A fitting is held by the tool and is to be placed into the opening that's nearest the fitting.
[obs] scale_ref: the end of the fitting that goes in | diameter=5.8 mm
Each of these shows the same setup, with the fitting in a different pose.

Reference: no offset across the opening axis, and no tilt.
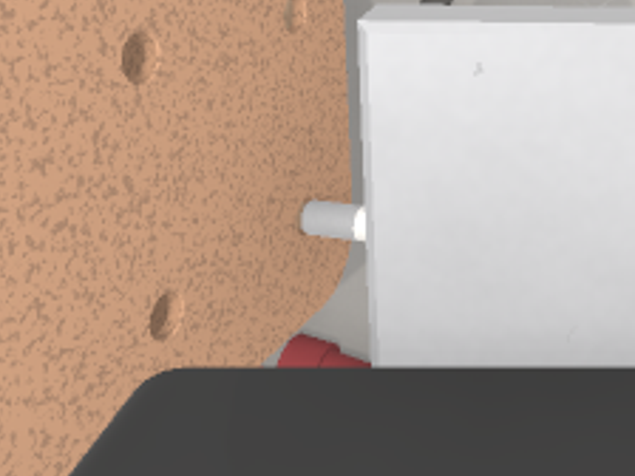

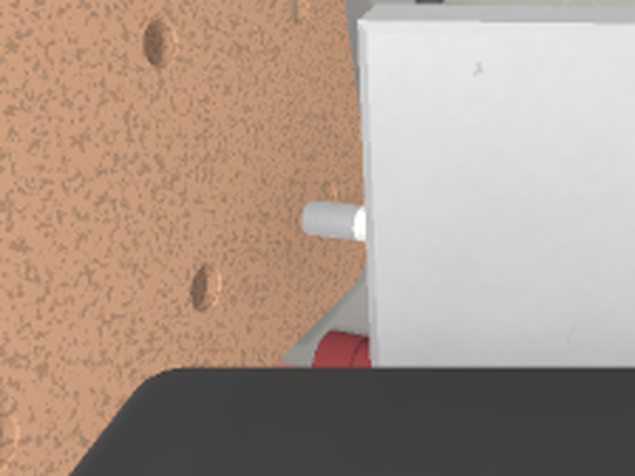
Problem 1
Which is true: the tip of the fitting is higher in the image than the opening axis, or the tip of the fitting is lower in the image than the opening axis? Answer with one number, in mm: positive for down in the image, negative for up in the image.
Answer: +3.0

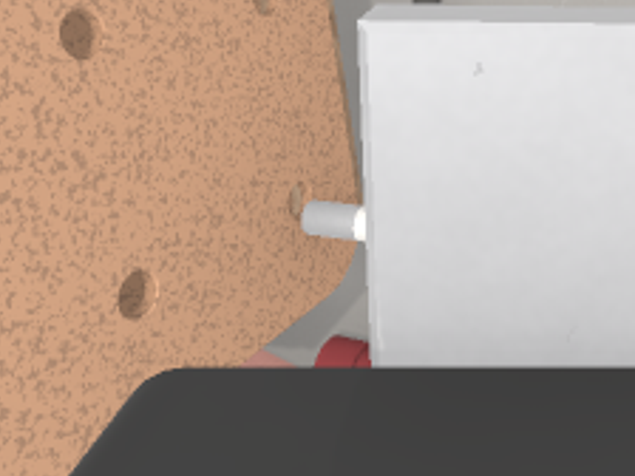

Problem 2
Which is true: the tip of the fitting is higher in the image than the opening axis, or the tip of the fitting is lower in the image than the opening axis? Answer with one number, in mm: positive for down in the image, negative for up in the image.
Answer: +2.6

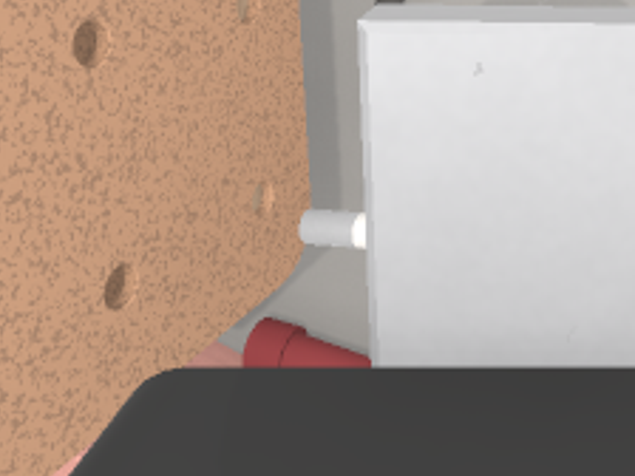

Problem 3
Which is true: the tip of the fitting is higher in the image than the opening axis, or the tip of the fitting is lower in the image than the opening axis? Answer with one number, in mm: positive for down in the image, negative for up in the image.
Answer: +3.8

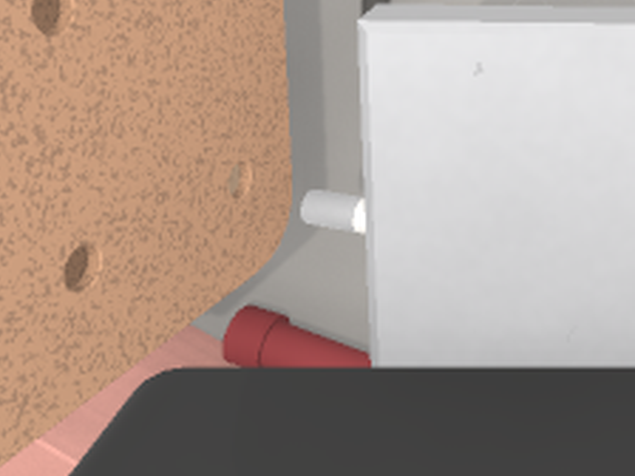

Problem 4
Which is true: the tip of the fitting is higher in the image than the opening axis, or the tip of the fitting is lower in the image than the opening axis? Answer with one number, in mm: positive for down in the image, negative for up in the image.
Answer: +2.8

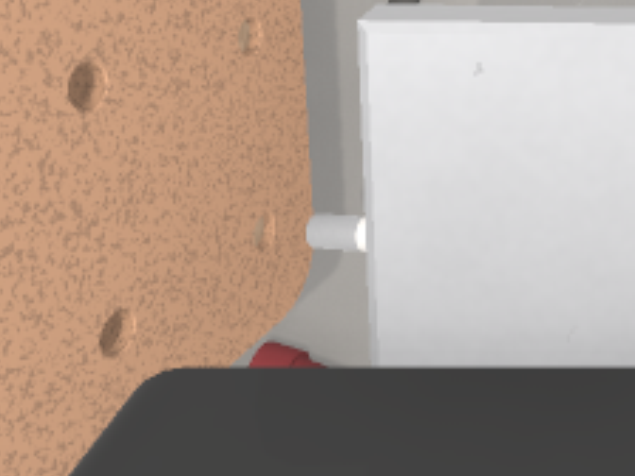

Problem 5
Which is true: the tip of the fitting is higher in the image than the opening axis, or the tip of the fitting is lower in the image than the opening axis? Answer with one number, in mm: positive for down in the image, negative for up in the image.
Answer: -1.3

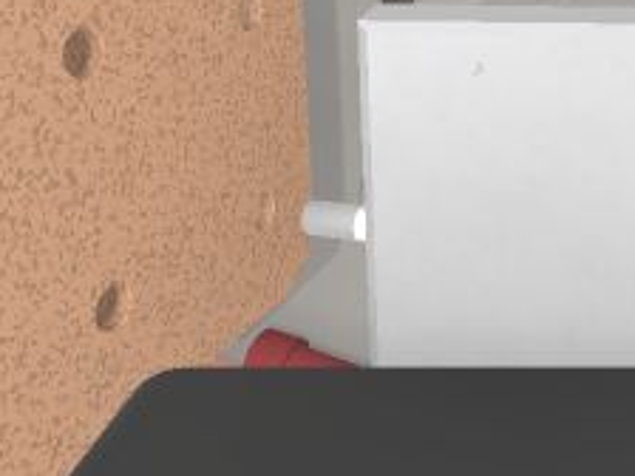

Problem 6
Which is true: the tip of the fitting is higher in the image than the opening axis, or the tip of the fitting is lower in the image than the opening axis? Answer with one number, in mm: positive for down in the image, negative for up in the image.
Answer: 0.0

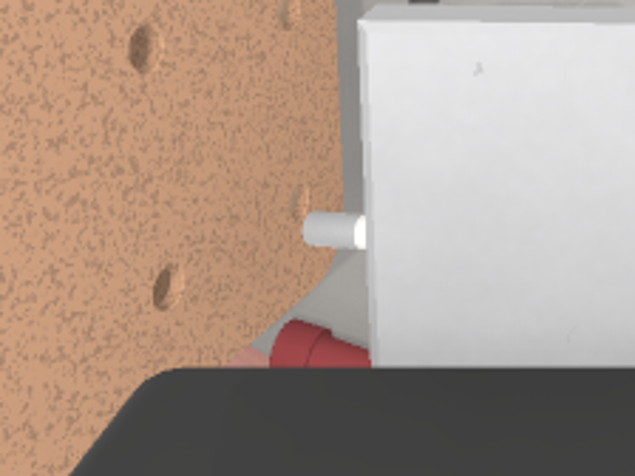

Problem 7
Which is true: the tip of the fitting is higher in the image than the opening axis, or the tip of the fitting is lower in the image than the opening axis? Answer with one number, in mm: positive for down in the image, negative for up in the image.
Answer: +4.3
